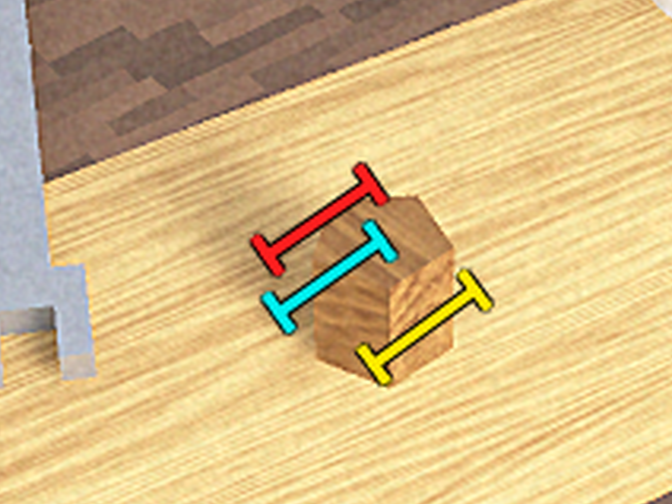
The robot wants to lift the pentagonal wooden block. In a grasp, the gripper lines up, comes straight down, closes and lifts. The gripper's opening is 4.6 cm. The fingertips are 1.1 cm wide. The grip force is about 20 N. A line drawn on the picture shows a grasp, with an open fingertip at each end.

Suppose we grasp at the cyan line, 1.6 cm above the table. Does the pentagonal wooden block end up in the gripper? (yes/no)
no
